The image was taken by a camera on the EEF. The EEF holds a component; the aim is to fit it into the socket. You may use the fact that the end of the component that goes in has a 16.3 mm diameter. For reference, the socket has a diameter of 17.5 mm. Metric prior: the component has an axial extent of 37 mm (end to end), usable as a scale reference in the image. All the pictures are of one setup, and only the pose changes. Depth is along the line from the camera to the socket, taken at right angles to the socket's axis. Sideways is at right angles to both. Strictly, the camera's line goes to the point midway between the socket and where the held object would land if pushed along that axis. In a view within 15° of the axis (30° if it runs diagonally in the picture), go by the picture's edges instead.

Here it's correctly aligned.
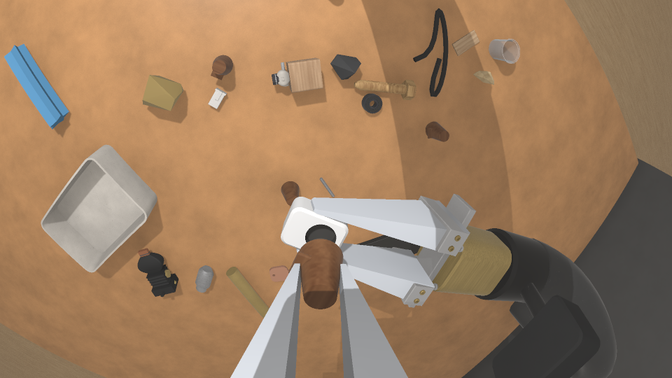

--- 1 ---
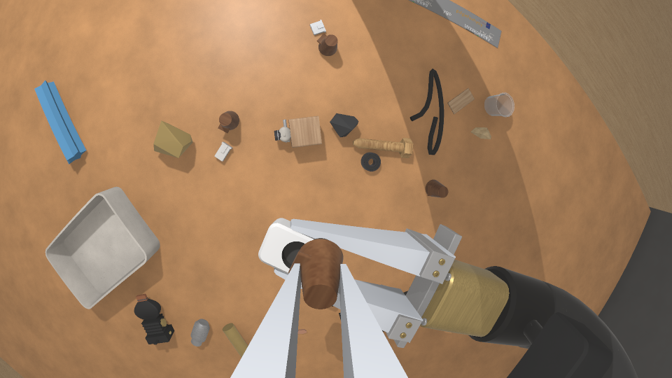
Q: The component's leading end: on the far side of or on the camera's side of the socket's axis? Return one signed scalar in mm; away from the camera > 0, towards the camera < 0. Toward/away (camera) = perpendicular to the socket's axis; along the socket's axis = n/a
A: -10.2

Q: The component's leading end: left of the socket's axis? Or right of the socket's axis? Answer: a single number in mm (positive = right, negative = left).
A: 11.0

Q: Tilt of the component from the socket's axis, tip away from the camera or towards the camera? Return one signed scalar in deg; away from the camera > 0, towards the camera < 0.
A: -14

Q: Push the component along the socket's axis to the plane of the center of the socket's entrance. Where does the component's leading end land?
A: (321, 246)

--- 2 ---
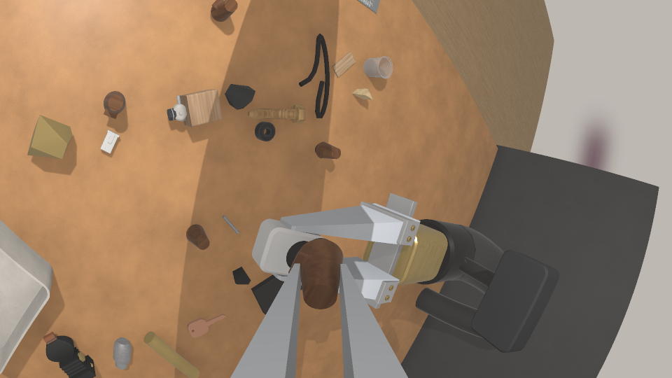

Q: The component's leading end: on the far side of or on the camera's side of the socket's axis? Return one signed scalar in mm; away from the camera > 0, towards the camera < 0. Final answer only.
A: 3.3

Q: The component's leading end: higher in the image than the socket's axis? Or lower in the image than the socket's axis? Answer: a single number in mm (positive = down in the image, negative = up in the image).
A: -8.9

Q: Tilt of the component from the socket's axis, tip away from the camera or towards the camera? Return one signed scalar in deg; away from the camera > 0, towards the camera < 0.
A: 14

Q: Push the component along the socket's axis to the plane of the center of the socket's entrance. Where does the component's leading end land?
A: (315, 246)

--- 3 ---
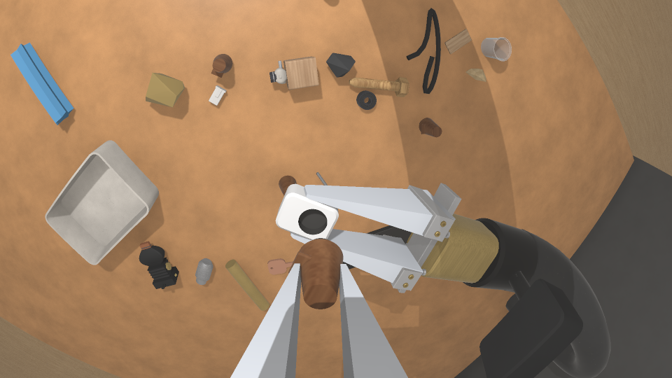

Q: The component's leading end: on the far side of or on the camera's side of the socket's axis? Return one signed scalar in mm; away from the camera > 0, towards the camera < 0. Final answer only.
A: 2.0

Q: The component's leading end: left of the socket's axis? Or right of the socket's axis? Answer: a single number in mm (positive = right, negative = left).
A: 4.9

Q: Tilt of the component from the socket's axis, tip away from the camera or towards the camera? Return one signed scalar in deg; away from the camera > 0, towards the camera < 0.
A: 0

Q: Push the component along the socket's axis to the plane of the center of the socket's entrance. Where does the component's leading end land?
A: (320, 225)

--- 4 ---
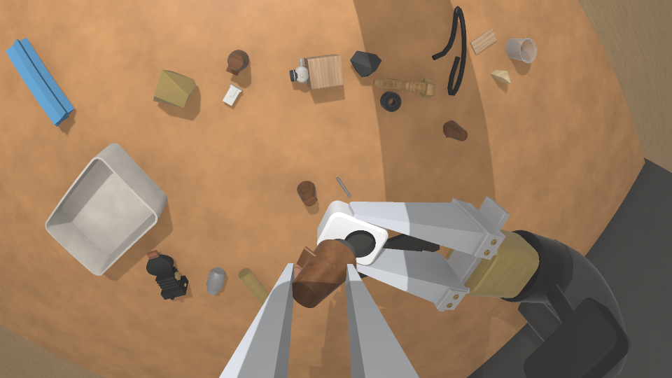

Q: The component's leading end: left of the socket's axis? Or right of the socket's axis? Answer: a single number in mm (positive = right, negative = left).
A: -9.4

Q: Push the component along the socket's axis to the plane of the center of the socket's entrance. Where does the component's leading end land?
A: (341, 245)

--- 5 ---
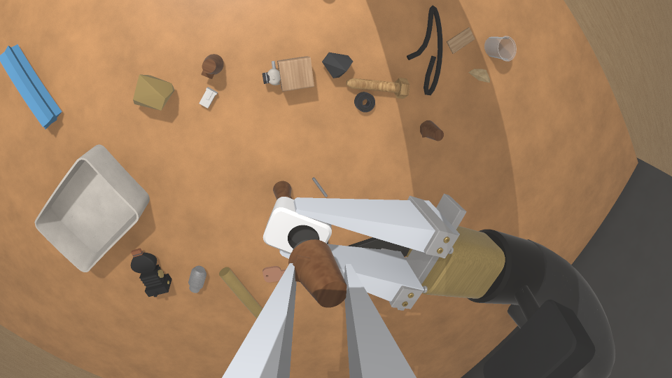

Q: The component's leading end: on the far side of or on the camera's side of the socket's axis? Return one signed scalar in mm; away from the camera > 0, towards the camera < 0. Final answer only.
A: 2.1

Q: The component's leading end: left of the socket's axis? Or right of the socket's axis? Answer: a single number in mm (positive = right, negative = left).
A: 2.0

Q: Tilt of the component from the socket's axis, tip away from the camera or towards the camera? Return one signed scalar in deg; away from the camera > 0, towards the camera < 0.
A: 4

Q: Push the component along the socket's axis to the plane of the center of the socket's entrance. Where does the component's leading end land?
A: (306, 242)

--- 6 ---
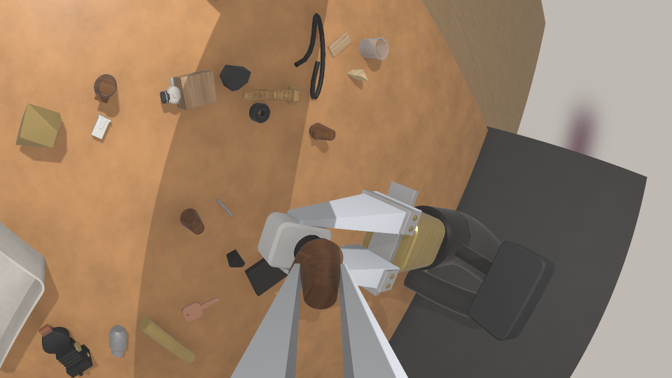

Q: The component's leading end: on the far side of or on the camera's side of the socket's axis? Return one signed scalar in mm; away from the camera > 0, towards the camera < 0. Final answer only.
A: 3.0

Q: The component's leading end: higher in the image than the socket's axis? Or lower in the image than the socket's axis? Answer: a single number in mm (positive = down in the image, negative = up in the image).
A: -3.9

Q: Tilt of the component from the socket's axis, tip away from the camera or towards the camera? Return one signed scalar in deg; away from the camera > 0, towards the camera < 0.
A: 19

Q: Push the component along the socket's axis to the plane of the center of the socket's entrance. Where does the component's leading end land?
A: (316, 247)

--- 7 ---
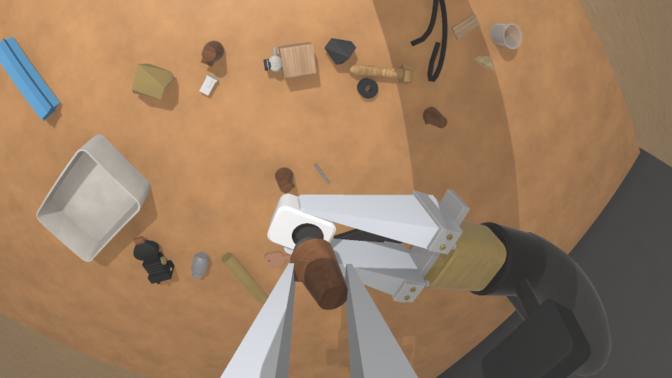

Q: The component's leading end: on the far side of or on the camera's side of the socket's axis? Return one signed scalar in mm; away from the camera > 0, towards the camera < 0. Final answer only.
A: 0.1

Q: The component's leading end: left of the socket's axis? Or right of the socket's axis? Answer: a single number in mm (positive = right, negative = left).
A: 0.5

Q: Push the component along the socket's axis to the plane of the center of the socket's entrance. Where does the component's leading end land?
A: (308, 237)
